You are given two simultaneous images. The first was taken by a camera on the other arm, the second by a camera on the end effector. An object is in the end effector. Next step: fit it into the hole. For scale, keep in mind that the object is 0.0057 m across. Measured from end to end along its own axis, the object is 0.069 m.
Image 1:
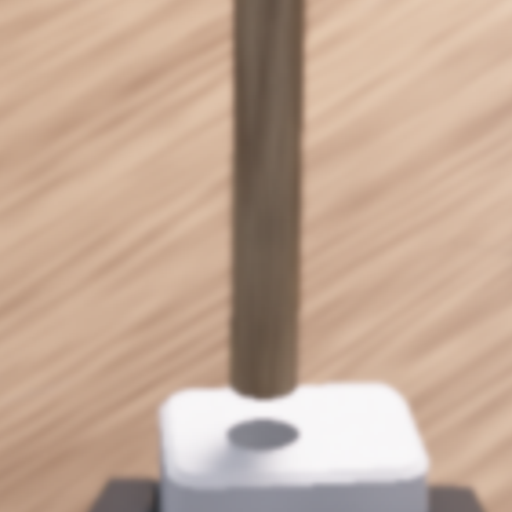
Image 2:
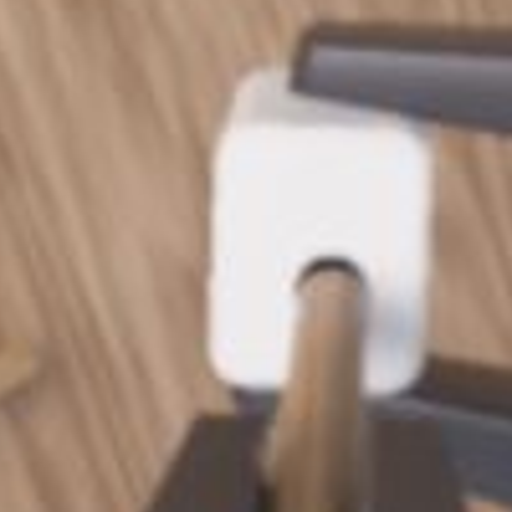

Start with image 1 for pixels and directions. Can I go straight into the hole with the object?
Yes. It's lined up and straight, so push it straight in.
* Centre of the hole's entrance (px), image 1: (263, 433)
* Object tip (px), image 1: (263, 386)
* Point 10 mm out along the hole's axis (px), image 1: (265, 317)
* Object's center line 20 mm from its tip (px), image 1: (267, 148)
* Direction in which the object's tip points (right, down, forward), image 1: [-0.02, 0.97, 0.24]
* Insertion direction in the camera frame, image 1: [-0.02, 0.97, 0.24]
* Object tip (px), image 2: (331, 306)
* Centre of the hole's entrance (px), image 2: (331, 291)
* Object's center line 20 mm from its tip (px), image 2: (324, 386)
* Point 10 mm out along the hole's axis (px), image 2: (328, 327)
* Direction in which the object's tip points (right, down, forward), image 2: [0.01, -0.07, 1.00]
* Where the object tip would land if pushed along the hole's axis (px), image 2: (333, 292)
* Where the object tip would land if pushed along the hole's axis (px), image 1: (263, 434)
